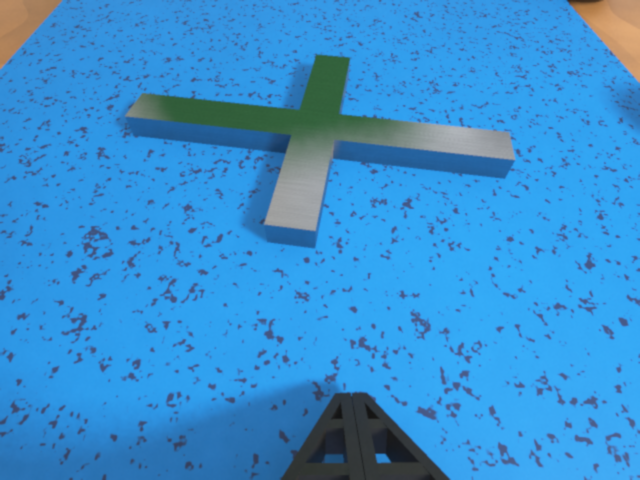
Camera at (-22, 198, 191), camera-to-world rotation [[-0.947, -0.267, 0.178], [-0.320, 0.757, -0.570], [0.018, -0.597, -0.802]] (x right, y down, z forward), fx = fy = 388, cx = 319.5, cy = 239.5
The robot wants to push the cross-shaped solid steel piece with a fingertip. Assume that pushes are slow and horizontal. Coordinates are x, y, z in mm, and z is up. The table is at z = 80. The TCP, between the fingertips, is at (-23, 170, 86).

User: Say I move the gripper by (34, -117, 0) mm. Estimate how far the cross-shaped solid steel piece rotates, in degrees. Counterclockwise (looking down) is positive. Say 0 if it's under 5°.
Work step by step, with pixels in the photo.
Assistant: The push goes from (350, 402) to (348, 114).
In the photo, it goes mostly up.
The center of mass is at (315, 134).
The push's line passes right of the center of mass.
Pushing up, right of the center of mass, turns it counterclockwise.
Answer: 14
